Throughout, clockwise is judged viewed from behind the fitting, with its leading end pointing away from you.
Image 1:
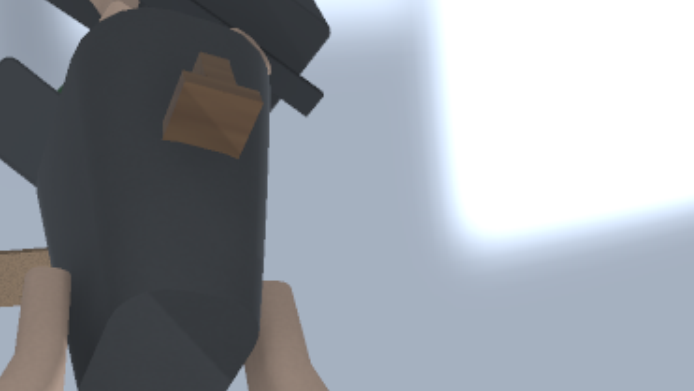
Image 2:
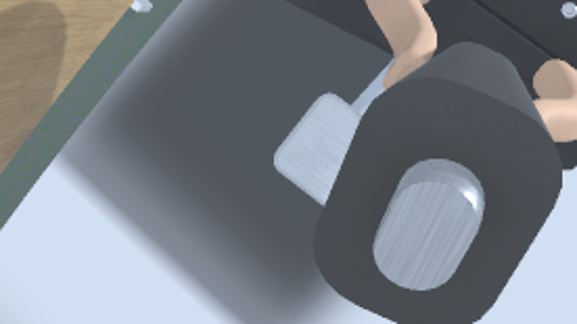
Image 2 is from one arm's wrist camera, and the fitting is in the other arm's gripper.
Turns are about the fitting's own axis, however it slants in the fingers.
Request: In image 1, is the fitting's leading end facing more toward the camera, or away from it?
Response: Away

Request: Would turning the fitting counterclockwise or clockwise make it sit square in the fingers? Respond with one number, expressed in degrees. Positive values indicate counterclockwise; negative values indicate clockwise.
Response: 11

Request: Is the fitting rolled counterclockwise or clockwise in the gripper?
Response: Clockwise
